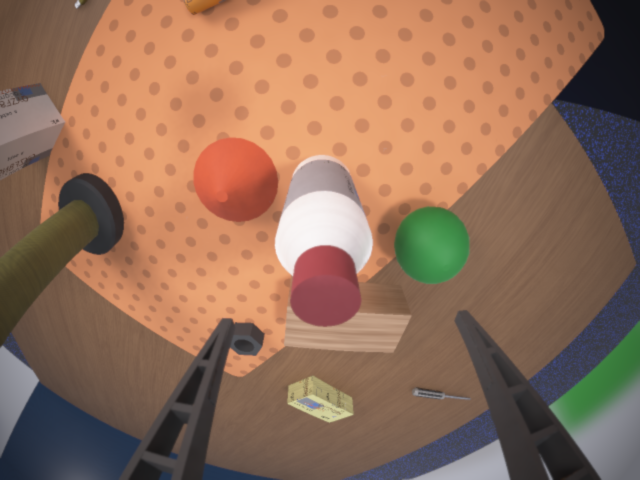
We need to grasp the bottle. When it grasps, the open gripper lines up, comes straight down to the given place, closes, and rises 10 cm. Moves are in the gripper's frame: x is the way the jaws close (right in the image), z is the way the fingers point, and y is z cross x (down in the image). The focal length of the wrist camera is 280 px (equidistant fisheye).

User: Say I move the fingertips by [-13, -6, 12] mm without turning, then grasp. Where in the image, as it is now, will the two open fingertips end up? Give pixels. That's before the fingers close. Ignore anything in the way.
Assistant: [209, 291] and [422, 288]

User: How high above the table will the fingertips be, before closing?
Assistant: 137 mm

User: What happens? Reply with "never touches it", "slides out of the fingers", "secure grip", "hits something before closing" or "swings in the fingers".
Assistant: secure grip

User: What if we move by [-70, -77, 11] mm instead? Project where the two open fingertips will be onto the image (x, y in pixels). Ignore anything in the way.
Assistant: [58, 142] and [261, 98]

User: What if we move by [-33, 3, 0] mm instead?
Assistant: [164, 323] and [376, 328]

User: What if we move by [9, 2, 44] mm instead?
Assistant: [272, 261] and [439, 258]

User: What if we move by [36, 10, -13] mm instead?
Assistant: [329, 367] and [525, 341]
